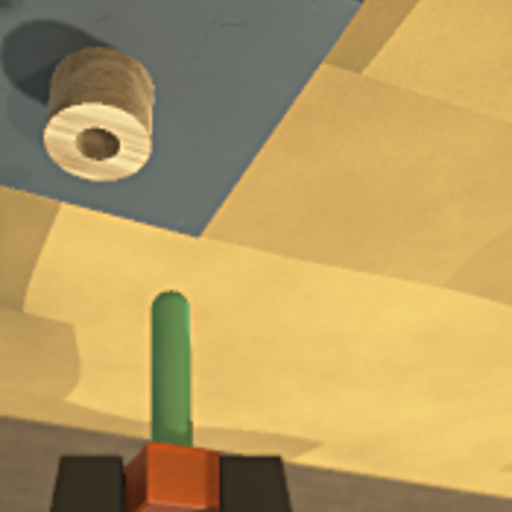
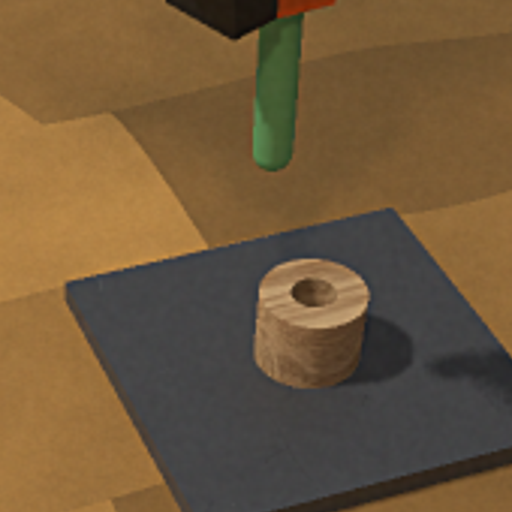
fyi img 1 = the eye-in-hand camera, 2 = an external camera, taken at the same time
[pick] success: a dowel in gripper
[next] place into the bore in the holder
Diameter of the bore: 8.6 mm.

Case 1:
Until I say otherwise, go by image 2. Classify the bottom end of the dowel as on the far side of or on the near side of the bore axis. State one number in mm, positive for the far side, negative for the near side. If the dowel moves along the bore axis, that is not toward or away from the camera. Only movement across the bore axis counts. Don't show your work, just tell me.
-11.1
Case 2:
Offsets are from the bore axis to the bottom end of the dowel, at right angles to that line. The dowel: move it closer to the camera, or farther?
Farther
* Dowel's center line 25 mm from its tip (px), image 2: [280, 28]
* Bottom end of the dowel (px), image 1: [170, 293]
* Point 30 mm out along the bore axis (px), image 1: [86, 275]
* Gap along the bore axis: 33.3 mm
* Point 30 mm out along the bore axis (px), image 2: [332, 151]
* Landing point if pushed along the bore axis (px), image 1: [175, 146]
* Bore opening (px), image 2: [314, 292]
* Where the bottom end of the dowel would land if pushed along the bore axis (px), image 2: [256, 326]
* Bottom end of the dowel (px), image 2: [271, 167]
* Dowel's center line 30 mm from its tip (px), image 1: [171, 456]
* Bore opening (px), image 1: [97, 144]
